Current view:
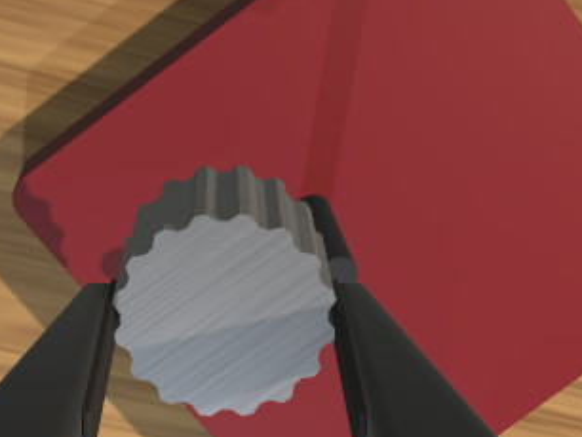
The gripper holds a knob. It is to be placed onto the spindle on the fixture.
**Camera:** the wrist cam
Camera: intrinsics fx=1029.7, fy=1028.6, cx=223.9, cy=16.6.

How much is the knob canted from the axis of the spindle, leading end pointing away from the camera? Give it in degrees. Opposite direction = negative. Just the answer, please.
-2

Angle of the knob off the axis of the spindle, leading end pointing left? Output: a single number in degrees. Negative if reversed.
-4

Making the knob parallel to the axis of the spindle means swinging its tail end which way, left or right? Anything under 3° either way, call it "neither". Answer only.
right

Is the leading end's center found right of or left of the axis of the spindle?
left

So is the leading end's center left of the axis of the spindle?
yes

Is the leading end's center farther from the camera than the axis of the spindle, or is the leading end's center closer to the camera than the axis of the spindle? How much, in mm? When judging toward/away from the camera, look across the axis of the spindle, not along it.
closer, 9 mm
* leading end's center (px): [224, 258]
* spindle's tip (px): [340, 274]
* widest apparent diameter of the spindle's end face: 37 px
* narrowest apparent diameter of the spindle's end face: 34 px
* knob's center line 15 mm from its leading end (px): [224, 309]
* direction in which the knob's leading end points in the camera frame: [0.00, -0.23, 0.97]
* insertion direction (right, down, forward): [-0.06, -0.18, 0.98]
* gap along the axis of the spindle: 3 mm
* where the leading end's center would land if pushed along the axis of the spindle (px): [223, 250]
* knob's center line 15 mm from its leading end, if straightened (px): [231, 304]
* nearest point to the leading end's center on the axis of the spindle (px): [343, 282]
